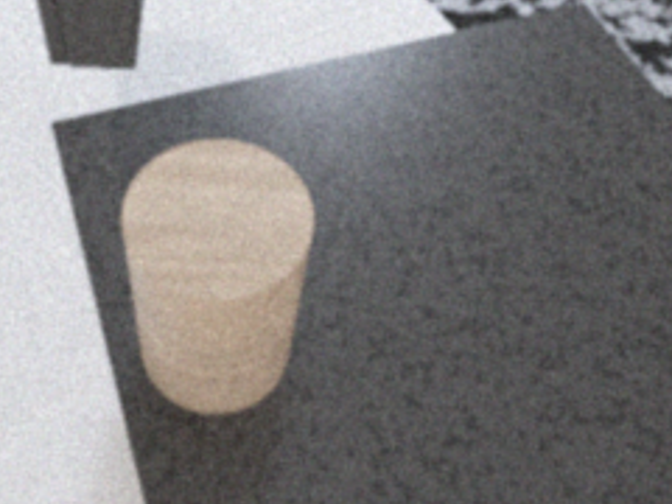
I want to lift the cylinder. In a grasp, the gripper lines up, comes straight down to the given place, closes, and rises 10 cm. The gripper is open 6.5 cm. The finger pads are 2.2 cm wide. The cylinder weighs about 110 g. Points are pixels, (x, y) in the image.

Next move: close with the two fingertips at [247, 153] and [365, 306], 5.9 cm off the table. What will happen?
It slips out as the fingers close.
